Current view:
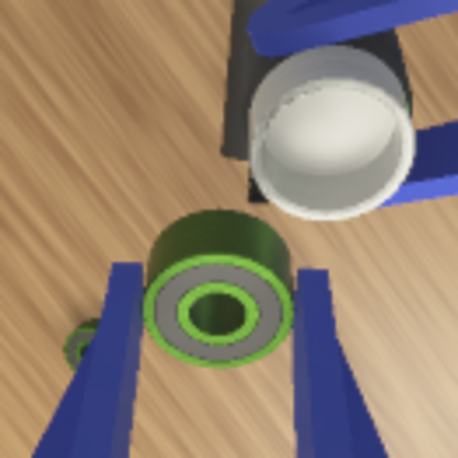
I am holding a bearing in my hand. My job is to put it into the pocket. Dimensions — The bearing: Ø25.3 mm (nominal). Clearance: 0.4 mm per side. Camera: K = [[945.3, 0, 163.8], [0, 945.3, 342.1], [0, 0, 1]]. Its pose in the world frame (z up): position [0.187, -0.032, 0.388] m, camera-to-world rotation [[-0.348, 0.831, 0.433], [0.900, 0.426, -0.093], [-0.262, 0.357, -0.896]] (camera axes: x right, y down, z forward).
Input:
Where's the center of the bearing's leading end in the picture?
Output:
[219, 269]
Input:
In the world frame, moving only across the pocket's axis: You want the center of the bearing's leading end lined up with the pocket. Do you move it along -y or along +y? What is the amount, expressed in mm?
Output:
+y, 15.8 mm
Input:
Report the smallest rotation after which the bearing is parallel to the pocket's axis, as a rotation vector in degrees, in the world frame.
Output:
[0, 0, 0]
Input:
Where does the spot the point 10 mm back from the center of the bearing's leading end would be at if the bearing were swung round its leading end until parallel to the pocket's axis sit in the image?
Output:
[218, 305]
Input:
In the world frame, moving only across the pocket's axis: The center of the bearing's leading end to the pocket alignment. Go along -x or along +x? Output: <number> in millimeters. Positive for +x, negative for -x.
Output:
-15.3
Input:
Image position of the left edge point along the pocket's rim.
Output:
[260, 158]
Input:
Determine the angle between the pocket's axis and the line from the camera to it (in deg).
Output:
32 degrees
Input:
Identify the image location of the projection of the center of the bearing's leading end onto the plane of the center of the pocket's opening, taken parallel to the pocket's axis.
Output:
[222, 194]
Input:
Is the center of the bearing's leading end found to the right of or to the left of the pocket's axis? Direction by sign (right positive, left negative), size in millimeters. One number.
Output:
-20.6
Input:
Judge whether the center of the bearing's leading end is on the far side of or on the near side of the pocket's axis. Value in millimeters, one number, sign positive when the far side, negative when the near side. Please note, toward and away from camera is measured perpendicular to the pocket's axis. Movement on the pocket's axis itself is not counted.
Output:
7.5
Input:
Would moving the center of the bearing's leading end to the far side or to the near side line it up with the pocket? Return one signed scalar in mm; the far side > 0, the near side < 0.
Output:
-7.5
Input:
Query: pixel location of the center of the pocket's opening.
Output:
[331, 154]
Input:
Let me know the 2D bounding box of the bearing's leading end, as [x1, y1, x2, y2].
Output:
[147, 208, 292, 323]
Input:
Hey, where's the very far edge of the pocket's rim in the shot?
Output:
[330, 212]
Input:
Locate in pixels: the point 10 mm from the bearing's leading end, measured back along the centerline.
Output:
[218, 305]
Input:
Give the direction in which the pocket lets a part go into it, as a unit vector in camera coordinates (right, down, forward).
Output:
[0.07, -0.67, 0.73]
